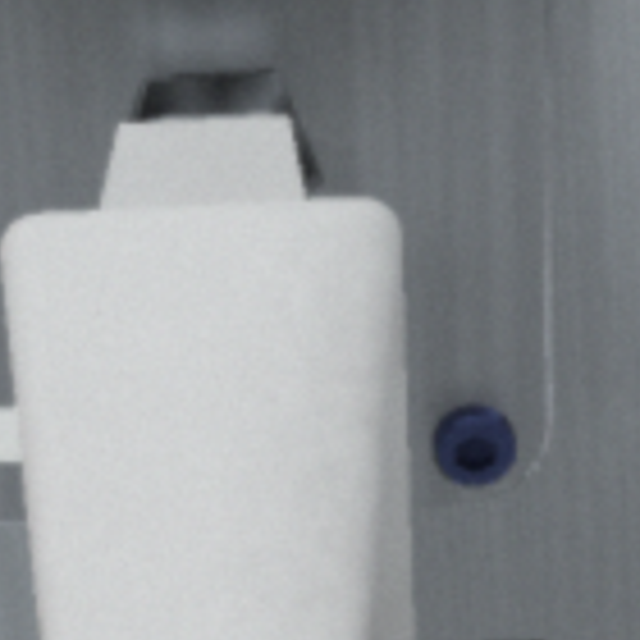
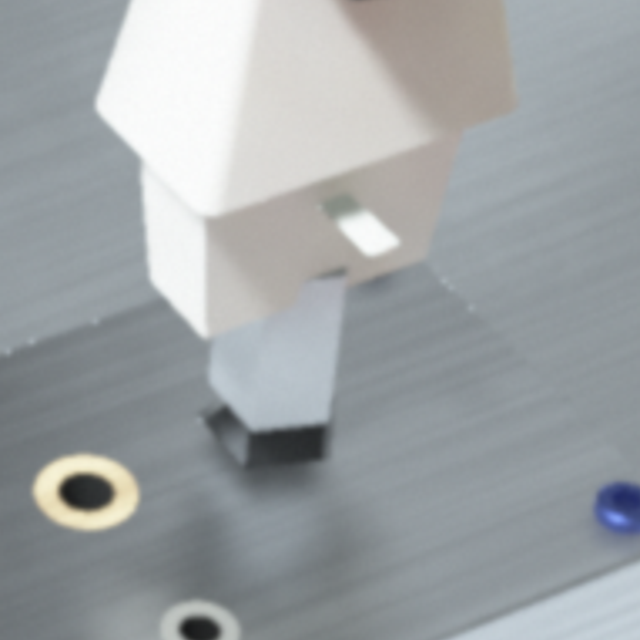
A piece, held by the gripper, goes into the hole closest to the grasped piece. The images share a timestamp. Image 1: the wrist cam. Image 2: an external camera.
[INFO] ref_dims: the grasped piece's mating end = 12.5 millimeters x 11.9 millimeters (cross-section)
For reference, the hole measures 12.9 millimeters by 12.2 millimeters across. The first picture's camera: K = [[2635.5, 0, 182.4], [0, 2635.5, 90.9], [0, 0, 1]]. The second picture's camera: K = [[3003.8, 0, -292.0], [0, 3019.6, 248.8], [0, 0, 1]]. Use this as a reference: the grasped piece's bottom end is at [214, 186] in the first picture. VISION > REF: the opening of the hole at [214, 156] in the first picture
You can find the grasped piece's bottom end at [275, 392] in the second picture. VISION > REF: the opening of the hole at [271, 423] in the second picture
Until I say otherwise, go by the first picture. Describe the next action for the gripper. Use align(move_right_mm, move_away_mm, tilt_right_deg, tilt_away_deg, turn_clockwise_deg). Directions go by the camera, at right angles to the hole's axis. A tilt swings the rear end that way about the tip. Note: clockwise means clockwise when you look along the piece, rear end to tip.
align(0.0, 0.0, 0, 0, 0)
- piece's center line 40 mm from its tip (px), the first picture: [218, 548]
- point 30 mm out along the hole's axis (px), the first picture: [218, 399]
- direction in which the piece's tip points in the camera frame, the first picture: [0.01, -0.42, 0.91]
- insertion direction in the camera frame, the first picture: [0.00, -0.43, 0.91]
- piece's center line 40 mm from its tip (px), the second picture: [310, 66]
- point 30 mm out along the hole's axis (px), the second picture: [296, 188]
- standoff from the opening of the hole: 4 mm
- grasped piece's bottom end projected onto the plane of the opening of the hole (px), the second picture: [271, 423]
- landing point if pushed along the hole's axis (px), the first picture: [214, 156]
